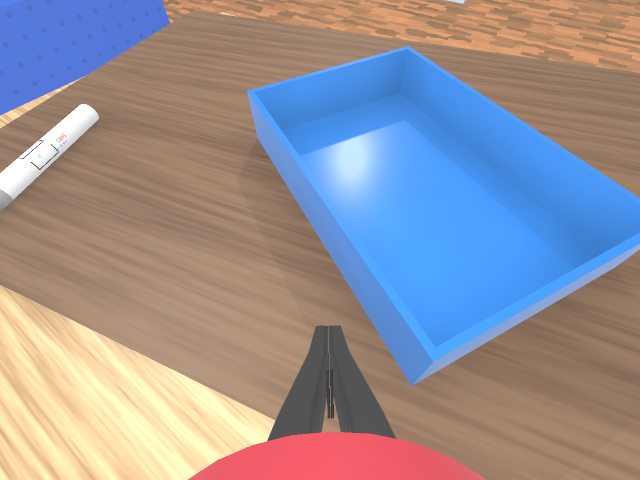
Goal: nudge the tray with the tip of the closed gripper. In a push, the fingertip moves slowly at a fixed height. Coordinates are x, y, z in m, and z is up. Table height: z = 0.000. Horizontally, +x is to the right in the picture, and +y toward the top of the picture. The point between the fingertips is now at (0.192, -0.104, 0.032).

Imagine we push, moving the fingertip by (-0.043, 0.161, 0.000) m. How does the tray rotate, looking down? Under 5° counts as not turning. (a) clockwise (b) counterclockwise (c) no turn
c

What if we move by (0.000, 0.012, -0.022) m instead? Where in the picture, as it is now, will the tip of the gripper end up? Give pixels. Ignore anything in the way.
(328, 336)

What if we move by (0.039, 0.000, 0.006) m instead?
(428, 340)
